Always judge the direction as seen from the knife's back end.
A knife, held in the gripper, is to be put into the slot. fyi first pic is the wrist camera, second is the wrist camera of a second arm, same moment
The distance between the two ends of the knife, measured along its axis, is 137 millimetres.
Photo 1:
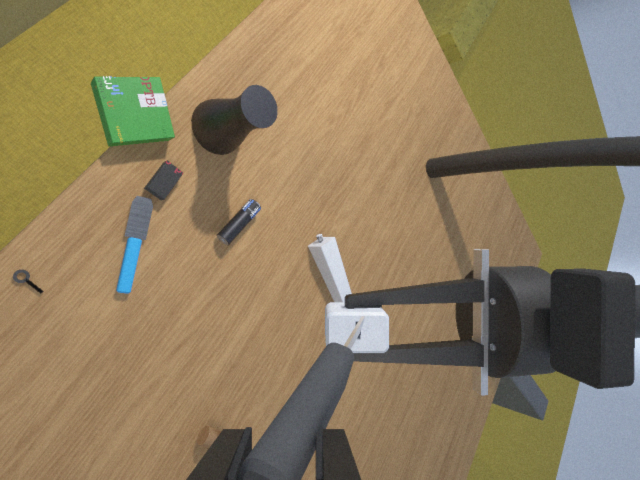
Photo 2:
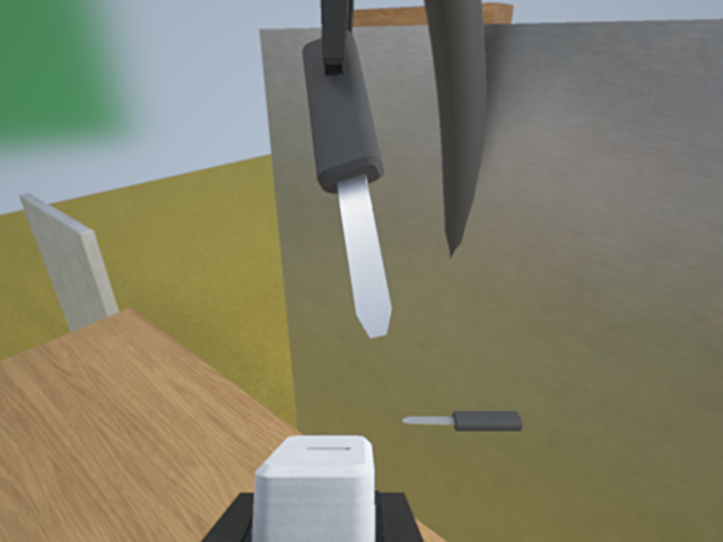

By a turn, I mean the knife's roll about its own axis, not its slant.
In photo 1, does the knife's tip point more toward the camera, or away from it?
away
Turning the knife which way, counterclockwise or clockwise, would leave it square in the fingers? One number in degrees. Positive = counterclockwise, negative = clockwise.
15
